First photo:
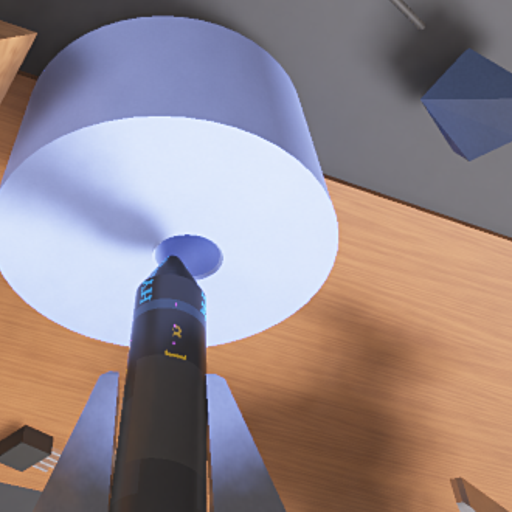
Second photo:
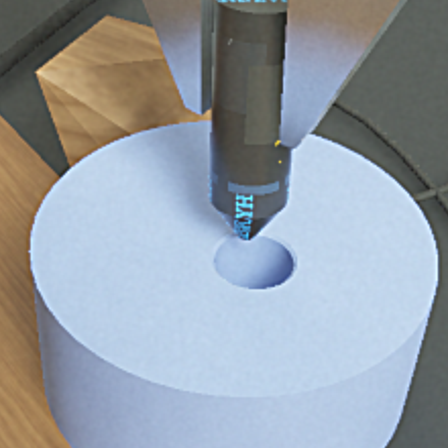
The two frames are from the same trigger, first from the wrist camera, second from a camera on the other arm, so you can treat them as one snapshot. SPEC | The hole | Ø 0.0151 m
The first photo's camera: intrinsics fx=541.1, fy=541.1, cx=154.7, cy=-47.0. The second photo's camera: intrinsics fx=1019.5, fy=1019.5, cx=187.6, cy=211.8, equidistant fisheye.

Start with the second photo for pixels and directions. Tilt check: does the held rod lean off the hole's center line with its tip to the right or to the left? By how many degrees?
1 deg right

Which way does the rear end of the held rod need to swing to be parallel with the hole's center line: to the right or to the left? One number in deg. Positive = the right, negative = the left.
1

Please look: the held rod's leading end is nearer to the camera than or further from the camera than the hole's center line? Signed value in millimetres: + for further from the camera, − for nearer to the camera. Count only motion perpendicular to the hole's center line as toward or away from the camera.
3.8

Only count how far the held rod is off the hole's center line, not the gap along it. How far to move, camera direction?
3.8 mm toward the camera.

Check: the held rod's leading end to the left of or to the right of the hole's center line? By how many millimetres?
1.9 mm left

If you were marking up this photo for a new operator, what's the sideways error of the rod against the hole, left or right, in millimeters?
Left, 1.9 mm

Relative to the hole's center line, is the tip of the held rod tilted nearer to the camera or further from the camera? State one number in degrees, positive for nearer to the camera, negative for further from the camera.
5

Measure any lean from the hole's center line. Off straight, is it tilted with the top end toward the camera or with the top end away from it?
Top away

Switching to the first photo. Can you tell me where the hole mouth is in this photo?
(187,258)

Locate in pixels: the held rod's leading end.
(173,261)

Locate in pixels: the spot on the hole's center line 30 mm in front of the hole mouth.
(192,416)

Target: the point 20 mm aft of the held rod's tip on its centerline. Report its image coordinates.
(167,356)

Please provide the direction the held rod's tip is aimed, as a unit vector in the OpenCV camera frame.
[0.08, -0.37, 0.92]

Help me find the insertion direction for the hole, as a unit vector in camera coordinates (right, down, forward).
[0.02, -0.44, 0.90]

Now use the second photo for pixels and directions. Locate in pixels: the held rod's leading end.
(246,234)

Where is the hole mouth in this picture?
(254,258)

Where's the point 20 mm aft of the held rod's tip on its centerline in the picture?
(251,143)

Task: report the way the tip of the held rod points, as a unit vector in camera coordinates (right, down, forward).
[-0.02, 0.82, 0.57]

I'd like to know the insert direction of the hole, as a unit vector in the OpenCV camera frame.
[-0.03, 0.76, 0.64]

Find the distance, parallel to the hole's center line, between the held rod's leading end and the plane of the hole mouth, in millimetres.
2.5 mm

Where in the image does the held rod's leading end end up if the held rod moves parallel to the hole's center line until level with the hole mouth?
(245,244)

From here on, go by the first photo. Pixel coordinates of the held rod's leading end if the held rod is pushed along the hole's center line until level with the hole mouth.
(172,250)

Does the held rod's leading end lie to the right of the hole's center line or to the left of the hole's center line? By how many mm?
3.3 mm left

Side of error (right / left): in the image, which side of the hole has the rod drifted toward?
Left
